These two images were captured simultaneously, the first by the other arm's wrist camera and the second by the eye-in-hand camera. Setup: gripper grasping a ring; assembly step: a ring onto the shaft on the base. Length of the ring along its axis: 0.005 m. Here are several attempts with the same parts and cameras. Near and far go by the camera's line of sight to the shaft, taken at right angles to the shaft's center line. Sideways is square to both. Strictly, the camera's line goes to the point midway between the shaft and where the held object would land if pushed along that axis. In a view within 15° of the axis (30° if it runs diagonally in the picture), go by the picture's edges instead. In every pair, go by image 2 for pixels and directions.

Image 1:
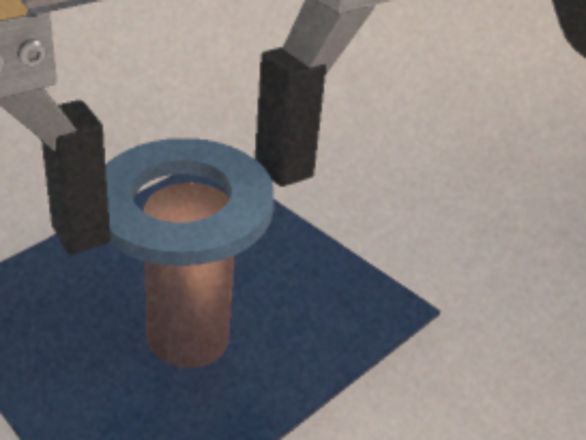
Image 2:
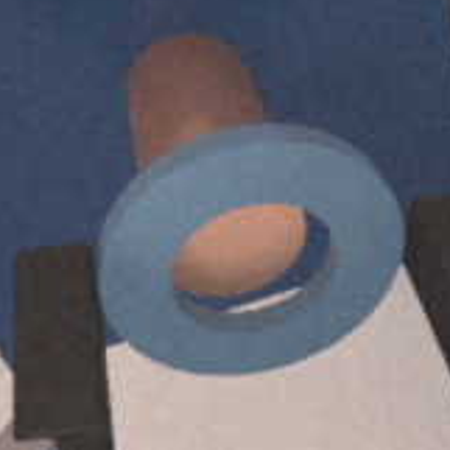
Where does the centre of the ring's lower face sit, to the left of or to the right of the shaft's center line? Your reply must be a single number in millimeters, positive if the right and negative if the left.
2.4

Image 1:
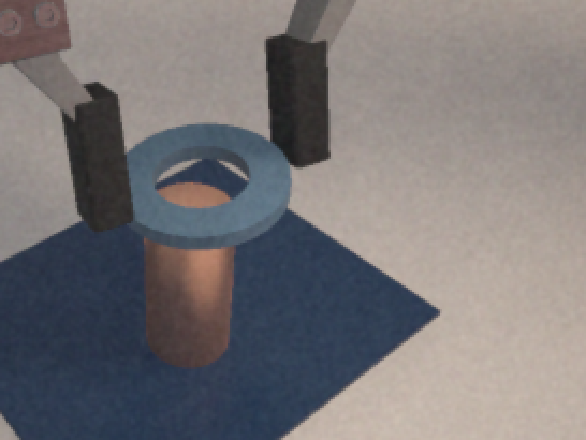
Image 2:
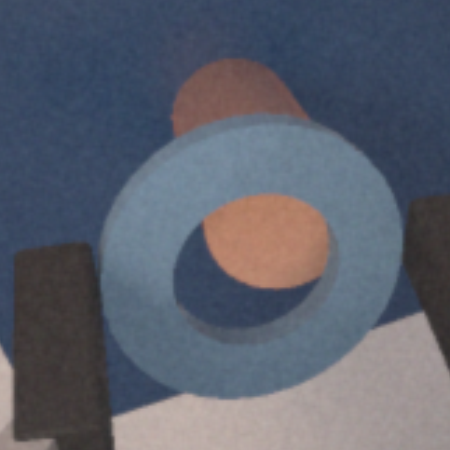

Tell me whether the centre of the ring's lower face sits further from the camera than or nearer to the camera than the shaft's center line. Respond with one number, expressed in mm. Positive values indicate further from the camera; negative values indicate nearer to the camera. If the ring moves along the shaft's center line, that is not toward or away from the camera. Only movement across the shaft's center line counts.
2.6

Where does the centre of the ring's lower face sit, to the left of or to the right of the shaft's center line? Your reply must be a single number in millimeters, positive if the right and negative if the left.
-6.9
